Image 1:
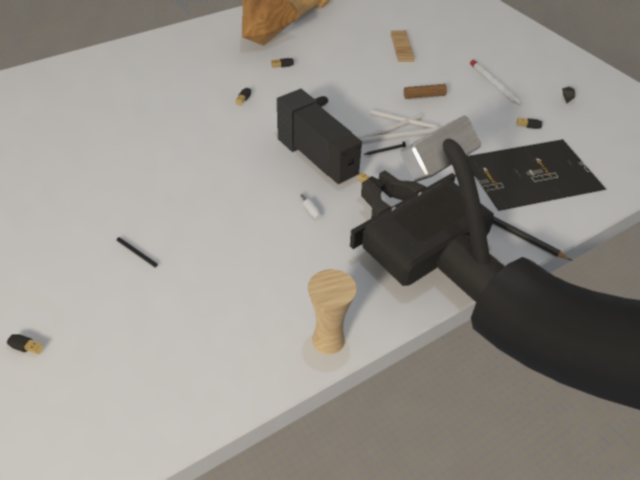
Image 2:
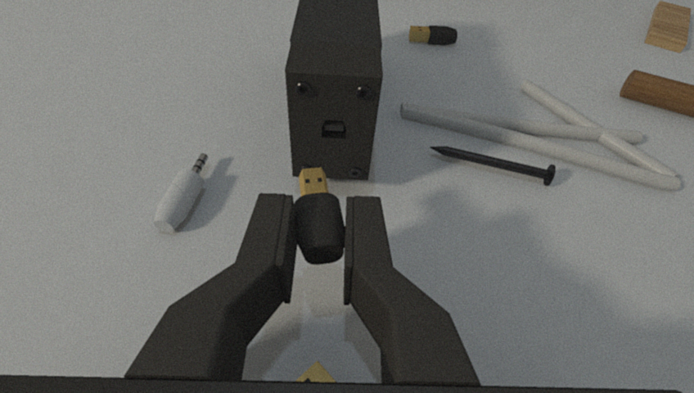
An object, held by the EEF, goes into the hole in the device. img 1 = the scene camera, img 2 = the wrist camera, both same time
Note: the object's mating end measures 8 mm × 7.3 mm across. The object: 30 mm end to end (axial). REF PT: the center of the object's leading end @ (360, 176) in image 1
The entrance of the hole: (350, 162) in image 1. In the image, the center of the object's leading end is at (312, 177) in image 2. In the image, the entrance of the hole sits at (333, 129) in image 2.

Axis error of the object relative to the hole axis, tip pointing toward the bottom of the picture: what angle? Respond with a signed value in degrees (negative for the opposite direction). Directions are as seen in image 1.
+11
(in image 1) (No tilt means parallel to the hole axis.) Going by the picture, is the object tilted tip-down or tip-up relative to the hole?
tip-down
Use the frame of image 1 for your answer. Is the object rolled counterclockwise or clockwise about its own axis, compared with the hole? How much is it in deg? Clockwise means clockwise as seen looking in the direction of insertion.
2 deg counterclockwise
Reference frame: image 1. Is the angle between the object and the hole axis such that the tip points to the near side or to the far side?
near side
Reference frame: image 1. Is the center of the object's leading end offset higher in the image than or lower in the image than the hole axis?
lower
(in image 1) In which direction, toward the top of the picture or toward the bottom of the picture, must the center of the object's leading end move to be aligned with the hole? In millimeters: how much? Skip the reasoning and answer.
4.9 mm up
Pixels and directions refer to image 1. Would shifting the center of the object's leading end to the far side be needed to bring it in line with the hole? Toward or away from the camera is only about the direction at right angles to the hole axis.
yes
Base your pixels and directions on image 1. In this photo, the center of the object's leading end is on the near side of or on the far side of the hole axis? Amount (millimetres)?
2.9 mm to the near side
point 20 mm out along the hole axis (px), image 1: (362, 172)
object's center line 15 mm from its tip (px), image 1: (371, 182)
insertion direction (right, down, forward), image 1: [-0.60, -0.59, 0.53]
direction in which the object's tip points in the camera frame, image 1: [-0.73, -0.46, 0.51]
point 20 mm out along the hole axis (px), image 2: (331, 170)
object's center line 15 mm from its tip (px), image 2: (317, 212)
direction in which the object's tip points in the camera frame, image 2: [-0.17, -0.69, 0.70]
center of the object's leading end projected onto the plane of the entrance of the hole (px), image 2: (317, 130)
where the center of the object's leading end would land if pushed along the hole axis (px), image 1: (346, 164)
